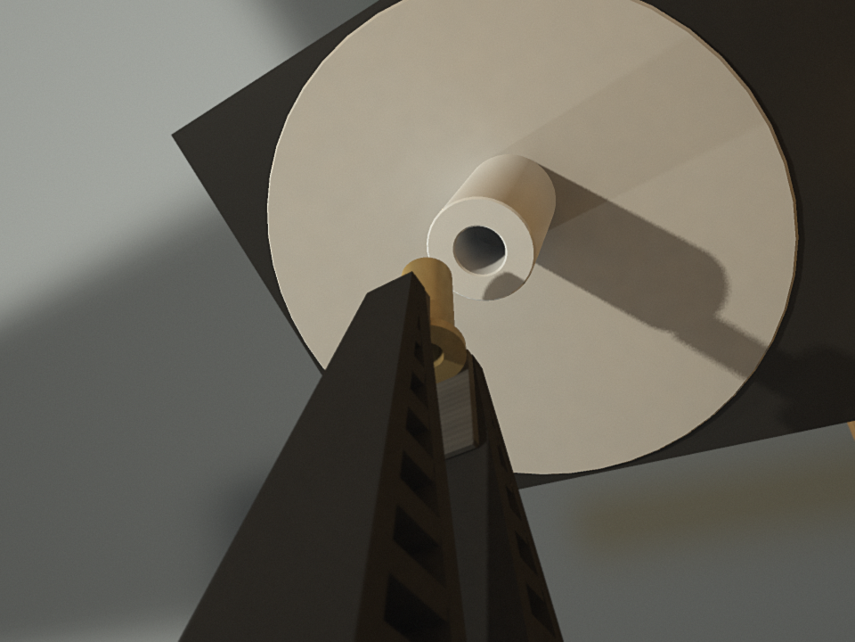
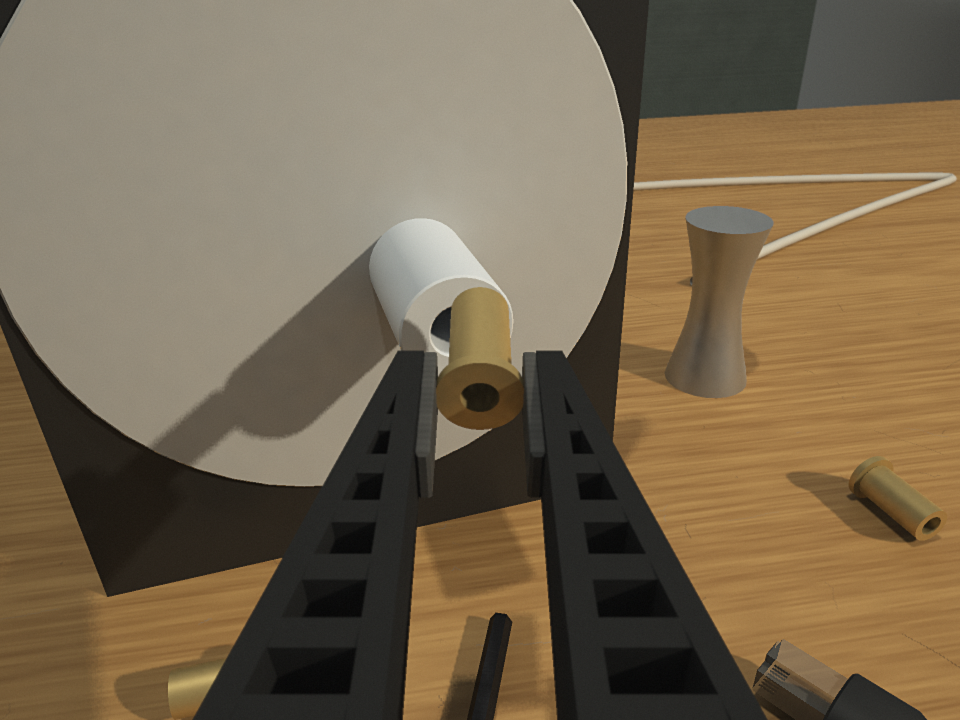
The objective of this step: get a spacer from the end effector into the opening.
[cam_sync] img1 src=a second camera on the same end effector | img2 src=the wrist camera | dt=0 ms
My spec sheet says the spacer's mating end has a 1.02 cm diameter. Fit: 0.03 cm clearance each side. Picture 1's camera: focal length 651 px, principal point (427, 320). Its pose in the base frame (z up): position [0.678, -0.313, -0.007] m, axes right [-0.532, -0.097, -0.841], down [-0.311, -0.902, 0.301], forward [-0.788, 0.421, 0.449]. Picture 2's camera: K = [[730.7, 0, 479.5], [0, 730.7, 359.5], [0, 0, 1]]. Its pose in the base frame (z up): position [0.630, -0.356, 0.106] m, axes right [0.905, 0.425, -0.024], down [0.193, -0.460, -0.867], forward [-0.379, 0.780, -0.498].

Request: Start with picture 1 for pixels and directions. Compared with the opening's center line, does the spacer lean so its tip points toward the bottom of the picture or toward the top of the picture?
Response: Up
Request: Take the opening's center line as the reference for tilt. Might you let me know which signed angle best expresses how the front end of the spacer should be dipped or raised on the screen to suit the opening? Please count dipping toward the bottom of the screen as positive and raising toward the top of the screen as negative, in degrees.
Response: +10°
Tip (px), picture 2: (480, 311)
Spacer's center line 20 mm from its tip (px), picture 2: (480, 385)
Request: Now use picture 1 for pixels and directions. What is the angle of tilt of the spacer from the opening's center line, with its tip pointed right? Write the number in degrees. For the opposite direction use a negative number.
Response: -16
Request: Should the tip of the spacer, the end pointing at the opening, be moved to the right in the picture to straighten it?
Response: Yes
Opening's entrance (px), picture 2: (457, 331)
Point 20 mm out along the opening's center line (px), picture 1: (455, 292)
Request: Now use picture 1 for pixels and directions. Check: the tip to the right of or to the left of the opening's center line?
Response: Left
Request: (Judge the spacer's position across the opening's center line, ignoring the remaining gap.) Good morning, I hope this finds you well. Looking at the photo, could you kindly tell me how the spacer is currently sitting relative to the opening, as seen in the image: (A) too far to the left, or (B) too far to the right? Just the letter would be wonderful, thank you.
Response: A
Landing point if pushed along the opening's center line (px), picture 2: (464, 288)
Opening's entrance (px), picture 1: (479, 251)
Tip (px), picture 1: (426, 278)
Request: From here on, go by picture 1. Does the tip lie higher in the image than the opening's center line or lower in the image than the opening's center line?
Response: Lower
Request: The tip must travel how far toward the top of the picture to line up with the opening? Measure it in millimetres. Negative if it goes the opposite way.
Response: 2.8
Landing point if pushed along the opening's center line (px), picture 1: (440, 259)
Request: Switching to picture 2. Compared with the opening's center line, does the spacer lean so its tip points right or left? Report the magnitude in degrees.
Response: Right, 17°
